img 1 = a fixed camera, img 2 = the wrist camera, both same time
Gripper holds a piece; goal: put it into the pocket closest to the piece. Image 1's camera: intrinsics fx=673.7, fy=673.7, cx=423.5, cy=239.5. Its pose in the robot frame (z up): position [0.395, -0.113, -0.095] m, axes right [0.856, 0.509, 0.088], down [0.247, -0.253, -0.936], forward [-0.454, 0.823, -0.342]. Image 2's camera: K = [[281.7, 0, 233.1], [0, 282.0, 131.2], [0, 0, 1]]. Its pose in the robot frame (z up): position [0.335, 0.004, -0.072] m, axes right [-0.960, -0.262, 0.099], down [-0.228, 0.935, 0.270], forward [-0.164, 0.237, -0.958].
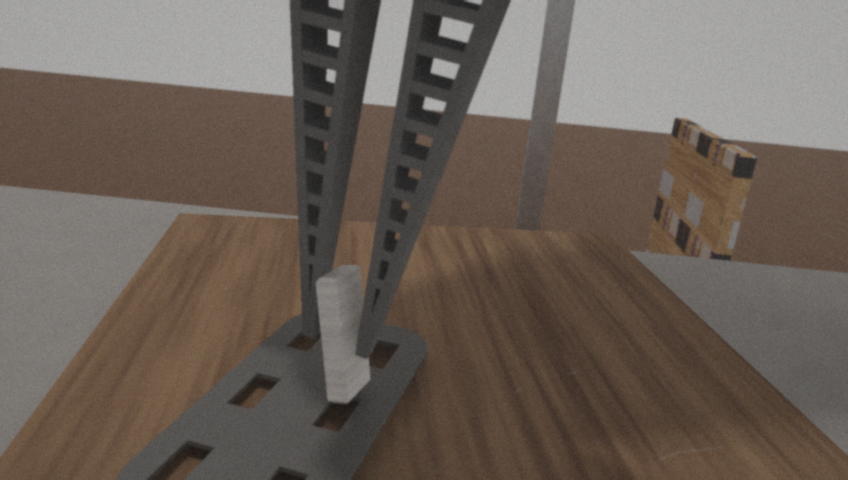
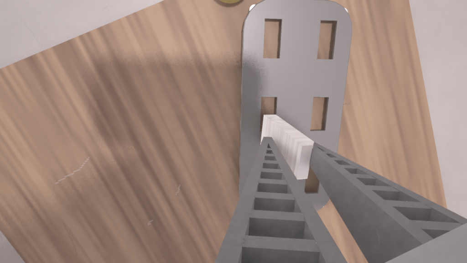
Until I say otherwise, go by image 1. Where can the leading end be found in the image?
(350,392)
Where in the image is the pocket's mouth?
(337,411)
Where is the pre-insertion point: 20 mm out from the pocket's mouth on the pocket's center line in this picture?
(340,352)
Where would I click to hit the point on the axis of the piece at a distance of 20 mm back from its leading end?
(344,330)
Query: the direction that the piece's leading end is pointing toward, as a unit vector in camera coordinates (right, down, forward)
[0.07, 0.98, 0.21]
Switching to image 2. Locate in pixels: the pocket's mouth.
(268,114)
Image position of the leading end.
(267,129)
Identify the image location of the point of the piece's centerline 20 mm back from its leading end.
(284,144)
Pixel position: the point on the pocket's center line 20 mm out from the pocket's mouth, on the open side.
(278,123)
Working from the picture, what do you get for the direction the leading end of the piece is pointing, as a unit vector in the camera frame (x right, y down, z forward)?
[-0.28, -0.35, 0.90]
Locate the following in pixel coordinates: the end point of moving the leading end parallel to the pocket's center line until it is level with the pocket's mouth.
(266,128)
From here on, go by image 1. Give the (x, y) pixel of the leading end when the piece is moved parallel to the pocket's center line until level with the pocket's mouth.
(349,399)
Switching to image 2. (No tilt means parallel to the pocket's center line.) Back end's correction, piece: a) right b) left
b
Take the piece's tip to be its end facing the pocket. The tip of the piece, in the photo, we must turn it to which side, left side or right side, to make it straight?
right
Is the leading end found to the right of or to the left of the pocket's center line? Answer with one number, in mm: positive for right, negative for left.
-0.9
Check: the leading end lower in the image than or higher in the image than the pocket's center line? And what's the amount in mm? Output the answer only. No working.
7.3 mm lower
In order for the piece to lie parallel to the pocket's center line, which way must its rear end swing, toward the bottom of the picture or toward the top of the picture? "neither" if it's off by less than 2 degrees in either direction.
Up
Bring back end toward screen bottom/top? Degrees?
Toward screen top, 5°
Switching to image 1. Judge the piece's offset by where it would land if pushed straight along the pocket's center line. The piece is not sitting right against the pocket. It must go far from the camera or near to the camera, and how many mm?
Near to the camera, by 6.6 mm.
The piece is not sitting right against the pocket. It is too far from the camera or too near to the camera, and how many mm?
Too far from the camera, by 6.6 mm.
